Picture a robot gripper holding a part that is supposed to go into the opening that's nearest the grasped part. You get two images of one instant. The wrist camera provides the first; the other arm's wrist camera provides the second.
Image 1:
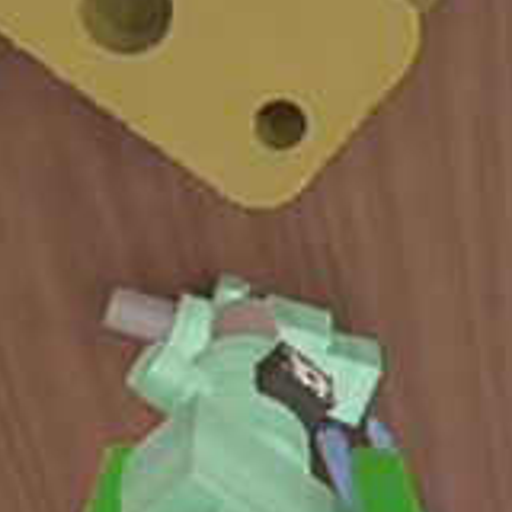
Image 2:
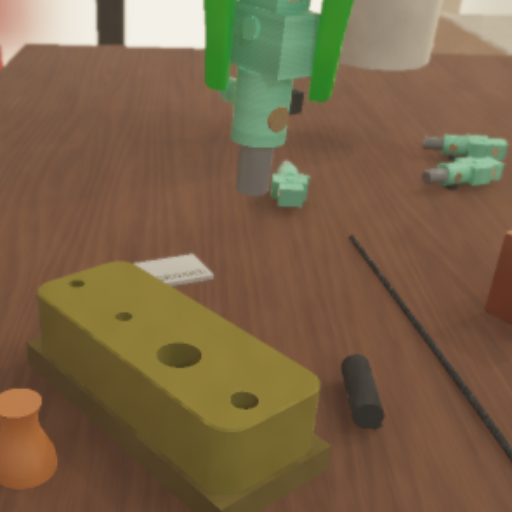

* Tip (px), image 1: (244, 326)
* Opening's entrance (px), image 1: (280, 125)
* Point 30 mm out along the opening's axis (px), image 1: (275, 204)
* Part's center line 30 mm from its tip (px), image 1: (240, 493)
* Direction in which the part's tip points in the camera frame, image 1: [0.03, -0.46, 0.89]
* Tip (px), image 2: (251, 189)
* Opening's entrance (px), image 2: (244, 400)
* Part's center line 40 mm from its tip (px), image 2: (272, 12)
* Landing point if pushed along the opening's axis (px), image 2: (234, 399)
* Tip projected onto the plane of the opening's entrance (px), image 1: (263, 126)
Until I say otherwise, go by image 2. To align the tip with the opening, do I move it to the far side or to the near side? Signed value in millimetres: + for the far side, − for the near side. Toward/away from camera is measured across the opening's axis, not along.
0
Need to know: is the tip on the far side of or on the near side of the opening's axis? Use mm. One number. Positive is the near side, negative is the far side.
0
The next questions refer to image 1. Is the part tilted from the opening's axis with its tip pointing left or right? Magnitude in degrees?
Left, 2 deg
